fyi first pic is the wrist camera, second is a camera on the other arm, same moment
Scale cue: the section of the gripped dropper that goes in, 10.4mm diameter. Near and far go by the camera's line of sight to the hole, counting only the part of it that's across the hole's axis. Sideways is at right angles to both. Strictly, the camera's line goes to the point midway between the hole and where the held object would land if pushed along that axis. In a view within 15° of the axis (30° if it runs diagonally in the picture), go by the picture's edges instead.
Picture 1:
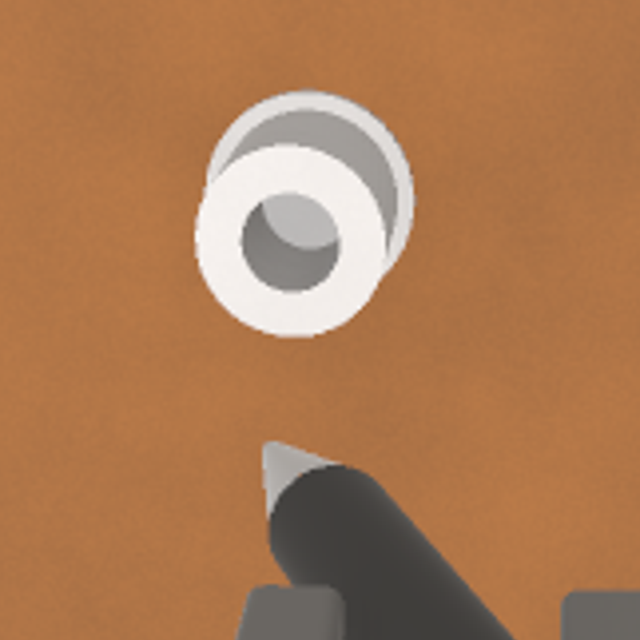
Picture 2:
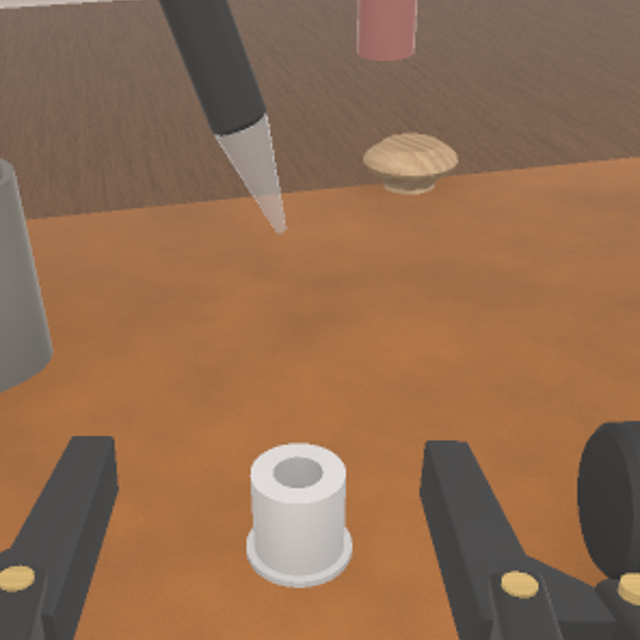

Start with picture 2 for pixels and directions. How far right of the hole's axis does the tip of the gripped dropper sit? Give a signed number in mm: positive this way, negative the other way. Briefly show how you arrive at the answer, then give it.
Tip at (281, 230), hole at (298, 472)
Gap along the axis ≈ 55.3 mm
Pushed straight in, it lands at (286, 453)
Its miss has a component of 10.7 px left
Scale that way ≈ 4.28 px/mm
Offset = 10.7 / 4.28 = 2.5 mm
=> -2.5
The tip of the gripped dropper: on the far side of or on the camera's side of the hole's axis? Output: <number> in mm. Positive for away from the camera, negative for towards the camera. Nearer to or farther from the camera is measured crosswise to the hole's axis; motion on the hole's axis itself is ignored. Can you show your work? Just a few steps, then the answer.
Picture 2: tip at (281, 230), hole at (298, 472)
Picture 1: tip at (272, 451), hole at (290, 243)
Let g be the gap along the axis, d the offset away from picture 2's camera, and s the offset to the right in picture 2
s ≈ -2.5 mm
In picture 2 it looks 47.5 mm out along the axis: 0.78 g + 0.63 d + 0.01 s = 47.5
In picture 1 it looks 6.4 mm across the axis (right is positive): 0.61 d - 0.79 s = 6.4
Solving: g = 55.1 mm, d = 7.3 mm
=> 7.3
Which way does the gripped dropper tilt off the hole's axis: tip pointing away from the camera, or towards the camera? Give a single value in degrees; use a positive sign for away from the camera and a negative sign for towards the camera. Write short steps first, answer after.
If it were straight, the gripped dropper would be seen about 67° from end-on
It's seen about 71° from end-on
Its back end leans 71 - 67 = 4° away from the camera, so its tip points towards the camera
=> -4
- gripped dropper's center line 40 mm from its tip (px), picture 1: (386, 599)
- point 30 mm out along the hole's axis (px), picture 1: (259, 311)
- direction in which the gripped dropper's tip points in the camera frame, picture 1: [-0.29, -0.42, 0.86]
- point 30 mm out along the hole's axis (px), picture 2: (296, 360)
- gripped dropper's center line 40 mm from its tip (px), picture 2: (200, 20)
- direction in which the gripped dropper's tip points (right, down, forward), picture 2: [0.36, 0.77, 0.53]
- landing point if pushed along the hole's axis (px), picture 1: (326, 299)
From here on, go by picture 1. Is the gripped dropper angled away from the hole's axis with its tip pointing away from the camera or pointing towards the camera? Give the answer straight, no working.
away
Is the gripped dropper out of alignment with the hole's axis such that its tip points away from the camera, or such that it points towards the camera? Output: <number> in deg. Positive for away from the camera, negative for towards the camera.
9
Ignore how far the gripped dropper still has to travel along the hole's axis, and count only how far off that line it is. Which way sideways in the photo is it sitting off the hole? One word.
right
